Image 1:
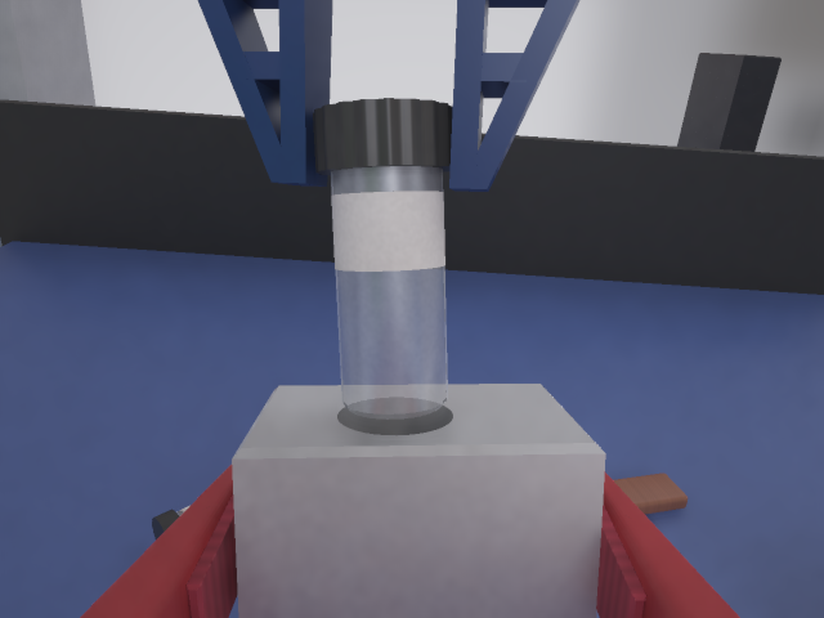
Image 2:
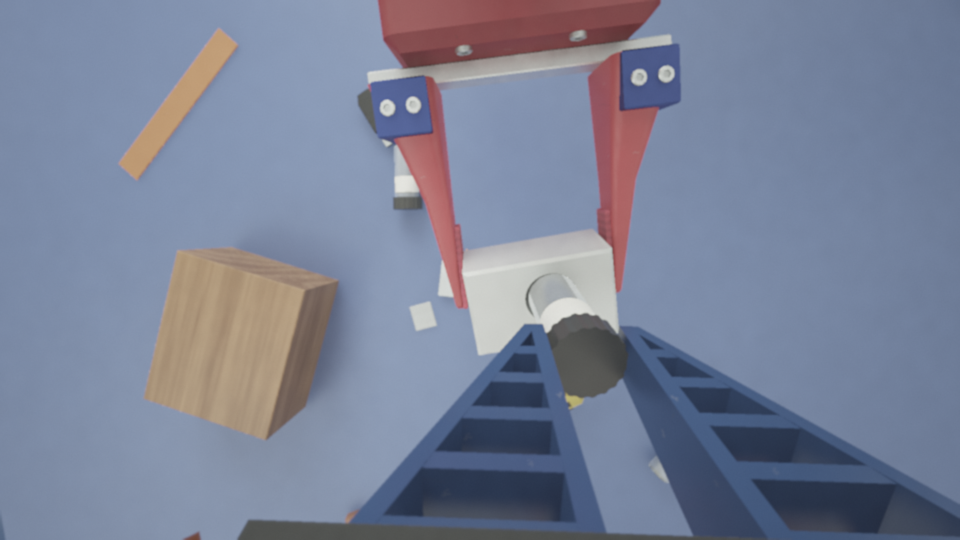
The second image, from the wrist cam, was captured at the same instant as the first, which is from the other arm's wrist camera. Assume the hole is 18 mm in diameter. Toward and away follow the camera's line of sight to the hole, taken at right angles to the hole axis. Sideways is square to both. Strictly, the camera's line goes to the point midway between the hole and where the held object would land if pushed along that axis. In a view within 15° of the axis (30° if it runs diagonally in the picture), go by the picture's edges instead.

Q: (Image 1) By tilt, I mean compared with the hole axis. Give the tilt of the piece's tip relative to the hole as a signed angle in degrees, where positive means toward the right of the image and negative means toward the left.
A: +2°
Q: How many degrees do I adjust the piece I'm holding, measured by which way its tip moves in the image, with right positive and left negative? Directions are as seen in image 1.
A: -2°
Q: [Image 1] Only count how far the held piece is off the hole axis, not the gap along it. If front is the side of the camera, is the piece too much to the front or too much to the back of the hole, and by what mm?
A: Too much to the front, 2.1 mm.
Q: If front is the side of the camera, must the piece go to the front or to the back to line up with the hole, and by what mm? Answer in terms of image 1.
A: To the back, 2.1 mm.
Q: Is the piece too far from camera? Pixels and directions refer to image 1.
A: No
